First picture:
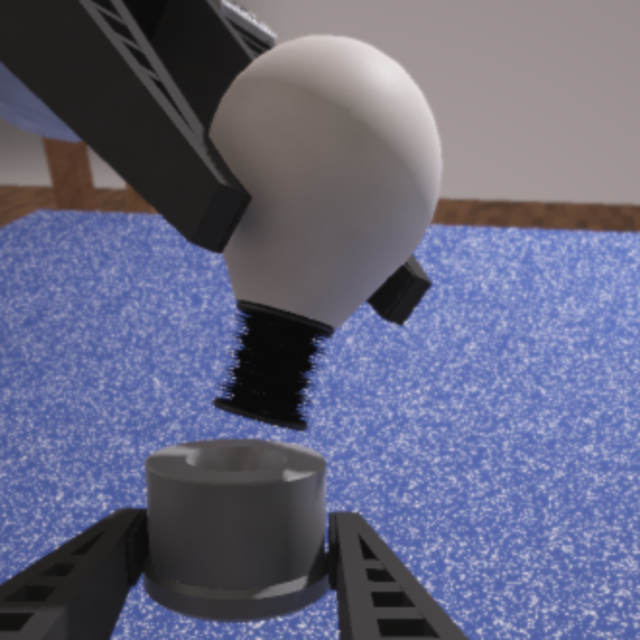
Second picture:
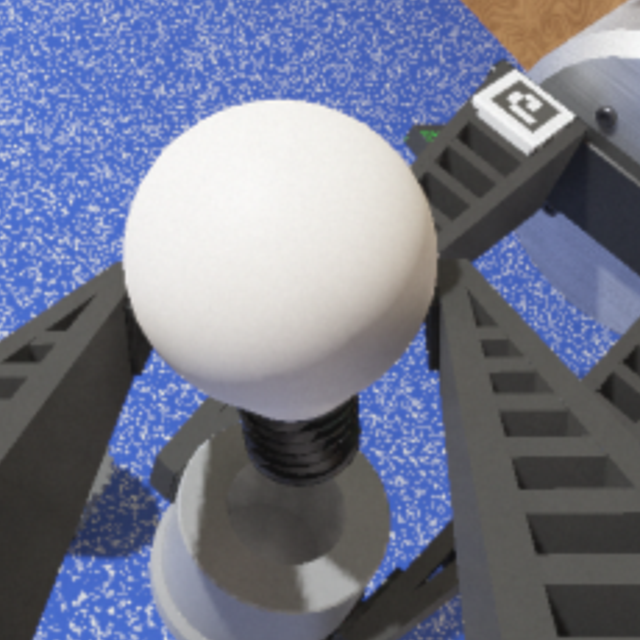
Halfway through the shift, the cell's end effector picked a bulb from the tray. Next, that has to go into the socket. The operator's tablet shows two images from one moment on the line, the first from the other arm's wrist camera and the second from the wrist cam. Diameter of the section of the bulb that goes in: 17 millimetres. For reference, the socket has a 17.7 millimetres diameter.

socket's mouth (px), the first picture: (236, 458)
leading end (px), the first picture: (259, 418)
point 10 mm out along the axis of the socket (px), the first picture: (235, 400)
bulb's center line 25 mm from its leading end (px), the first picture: (299, 264)
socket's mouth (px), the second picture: (287, 507)
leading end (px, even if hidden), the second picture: (302, 438)
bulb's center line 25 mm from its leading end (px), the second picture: (290, 329)
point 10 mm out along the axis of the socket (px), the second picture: (302, 476)
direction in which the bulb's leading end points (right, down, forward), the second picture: [0.00, 0.65, 0.76]
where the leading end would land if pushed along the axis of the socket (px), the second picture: (291, 465)
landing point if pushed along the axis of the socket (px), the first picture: (259, 466)
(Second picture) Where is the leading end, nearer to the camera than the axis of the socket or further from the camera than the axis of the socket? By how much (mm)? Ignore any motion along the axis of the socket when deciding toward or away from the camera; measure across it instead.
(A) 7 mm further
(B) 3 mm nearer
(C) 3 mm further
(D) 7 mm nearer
A
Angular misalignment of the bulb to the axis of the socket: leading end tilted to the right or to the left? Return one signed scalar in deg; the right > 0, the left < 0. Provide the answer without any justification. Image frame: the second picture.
16
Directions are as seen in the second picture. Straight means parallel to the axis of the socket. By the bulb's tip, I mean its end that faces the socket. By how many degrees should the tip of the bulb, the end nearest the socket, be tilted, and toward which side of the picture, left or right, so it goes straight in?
16° to the left
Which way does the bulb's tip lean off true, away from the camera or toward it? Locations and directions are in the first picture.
Toward
